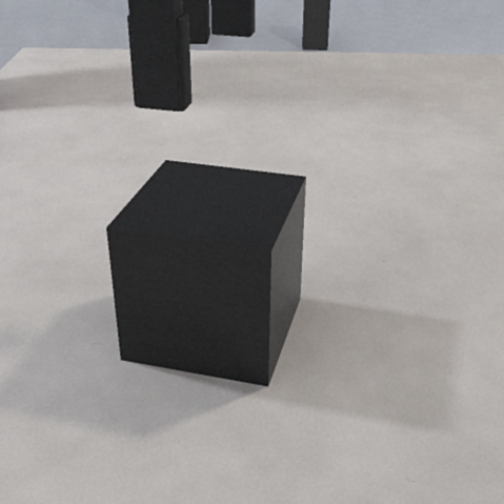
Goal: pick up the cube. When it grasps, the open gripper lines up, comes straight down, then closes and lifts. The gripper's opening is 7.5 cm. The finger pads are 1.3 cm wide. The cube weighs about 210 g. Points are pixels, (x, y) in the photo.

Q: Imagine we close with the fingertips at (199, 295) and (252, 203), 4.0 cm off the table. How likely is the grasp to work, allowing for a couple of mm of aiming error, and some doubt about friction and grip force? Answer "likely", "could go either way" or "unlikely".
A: likely
